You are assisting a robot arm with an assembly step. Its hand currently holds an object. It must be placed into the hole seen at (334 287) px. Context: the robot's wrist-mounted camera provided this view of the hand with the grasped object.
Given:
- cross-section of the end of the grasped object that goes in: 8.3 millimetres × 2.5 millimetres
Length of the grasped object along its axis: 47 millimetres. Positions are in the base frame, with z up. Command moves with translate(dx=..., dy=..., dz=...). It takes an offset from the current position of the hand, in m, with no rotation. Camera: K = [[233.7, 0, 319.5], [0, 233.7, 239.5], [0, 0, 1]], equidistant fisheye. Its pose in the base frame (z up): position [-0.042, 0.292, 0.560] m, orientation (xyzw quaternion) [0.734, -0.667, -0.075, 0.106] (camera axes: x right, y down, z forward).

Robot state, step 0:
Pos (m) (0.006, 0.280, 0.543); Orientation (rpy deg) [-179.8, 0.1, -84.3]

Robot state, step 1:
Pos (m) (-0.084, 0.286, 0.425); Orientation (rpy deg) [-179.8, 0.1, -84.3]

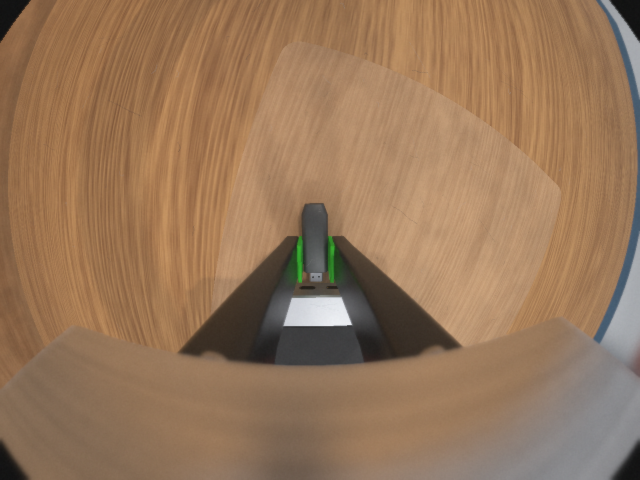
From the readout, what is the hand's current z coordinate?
0.425
